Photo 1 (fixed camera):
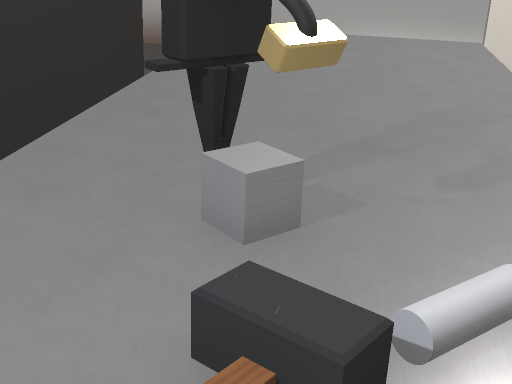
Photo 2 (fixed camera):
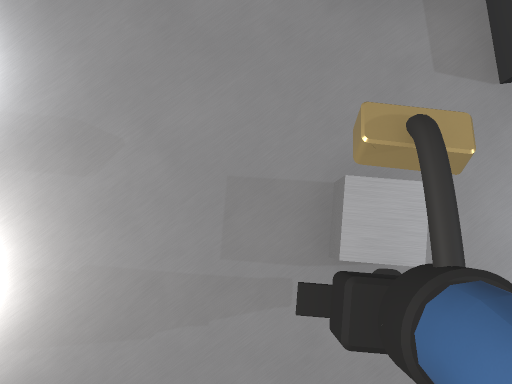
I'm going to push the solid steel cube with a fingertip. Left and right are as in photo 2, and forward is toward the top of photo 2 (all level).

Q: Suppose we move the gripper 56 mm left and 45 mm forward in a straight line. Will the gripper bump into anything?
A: Yes
